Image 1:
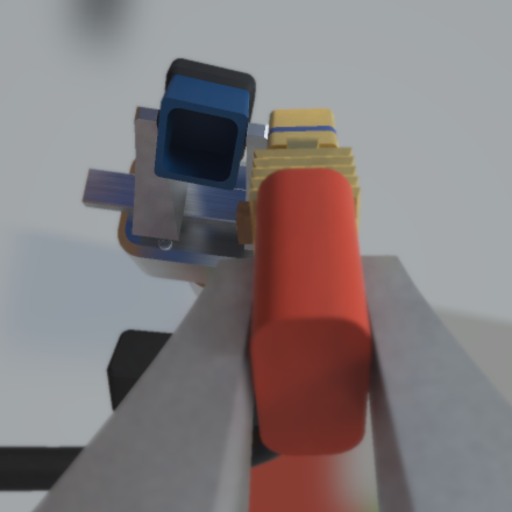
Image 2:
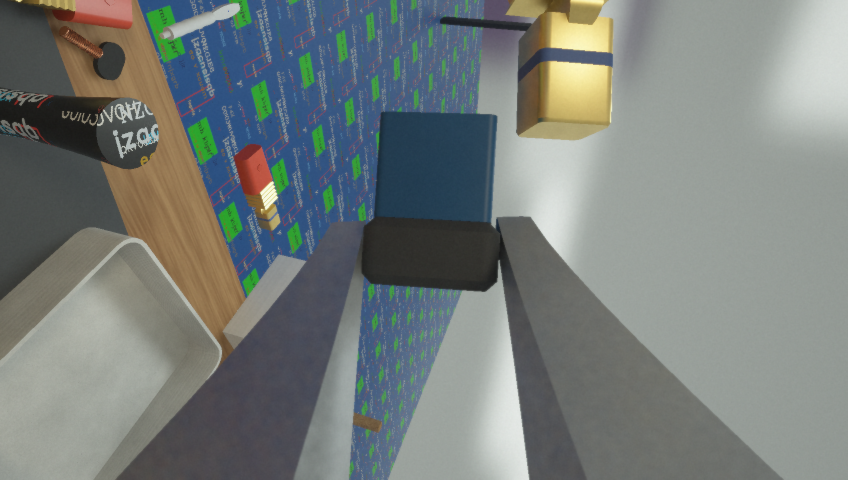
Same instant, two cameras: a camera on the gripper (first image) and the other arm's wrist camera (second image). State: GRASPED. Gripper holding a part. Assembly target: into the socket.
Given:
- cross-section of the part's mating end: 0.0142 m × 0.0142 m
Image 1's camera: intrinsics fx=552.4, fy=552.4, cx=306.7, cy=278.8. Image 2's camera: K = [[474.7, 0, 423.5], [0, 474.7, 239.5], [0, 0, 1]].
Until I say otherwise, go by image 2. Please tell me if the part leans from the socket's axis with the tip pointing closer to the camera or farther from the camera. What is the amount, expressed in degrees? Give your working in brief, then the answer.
Tip at (560, 131)
20 mm back along its center line: (563, 28)
If it were straight, that would be at (566, 30)
The difference has a component of 2.0 px closer to the camera
At about 2.58 px/mm, that's 2.0 / 2.58 = 0.8 mm
Its tail end leans asin(0.8 / 20) = 2° that way, so its tip points farther from the camera
Answer: farther, 2°
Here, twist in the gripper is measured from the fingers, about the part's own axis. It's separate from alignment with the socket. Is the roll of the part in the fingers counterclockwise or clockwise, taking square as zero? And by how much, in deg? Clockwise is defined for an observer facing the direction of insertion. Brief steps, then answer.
Across its tip, its midline runs from (527, 129) to (593, 133)
Square in the fingers, that would run from (527, 129) to (593, 133)
So it's rolled about 0°
Answer: 0°
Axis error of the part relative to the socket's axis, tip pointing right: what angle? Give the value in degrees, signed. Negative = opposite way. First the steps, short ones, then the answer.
Tip at (560, 131)
20 mm back along its center line: (563, 28)
If it were straight, that would be at (566, 30)
The difference has a component of 3.2 px left
At about 5.32 px/mm, that's 3.2 / 5.32 = 0.6 mm
Its tail end leans asin(0.6 / 20) = 2° that way, so its tip points right
Answer: 2
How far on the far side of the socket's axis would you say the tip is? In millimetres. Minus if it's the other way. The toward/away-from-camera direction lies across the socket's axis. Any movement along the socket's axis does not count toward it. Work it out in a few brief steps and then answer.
Image 2: tip at (560, 131), socket at (442, 128)
Image 1: tip at (301, 138), socket at (200, 146)
Let g be the gap along the axis, d the offset away from image 2's camera, and s the offset to the right in image 2
s ≈ 22.0 mm
In image 2 it looks 0.7 mm out along the axis: 0.97 g - 0.26 d + 0.03 s = 0.7
In image 1 it looks -8.0 mm out along the axis: 0.4 g - 0.92 d - 0.05 s = -8.0
Solving: g = 2.3 mm, d = 8.5 mm
Answer: 8.5
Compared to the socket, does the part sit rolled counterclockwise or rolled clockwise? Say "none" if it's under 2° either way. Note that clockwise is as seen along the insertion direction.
counterclockwise
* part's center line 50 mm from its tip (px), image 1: (307, 269)
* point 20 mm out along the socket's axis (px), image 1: (190, 185)
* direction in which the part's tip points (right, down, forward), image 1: [-0.02, -0.61, 0.79]
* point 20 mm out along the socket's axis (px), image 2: (449, 21)
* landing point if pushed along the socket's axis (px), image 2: (560, 143)
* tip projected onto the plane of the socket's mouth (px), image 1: (301, 134)
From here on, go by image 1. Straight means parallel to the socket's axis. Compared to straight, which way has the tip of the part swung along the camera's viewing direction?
Toward the camera
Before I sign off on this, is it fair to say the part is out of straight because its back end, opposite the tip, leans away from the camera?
Yes
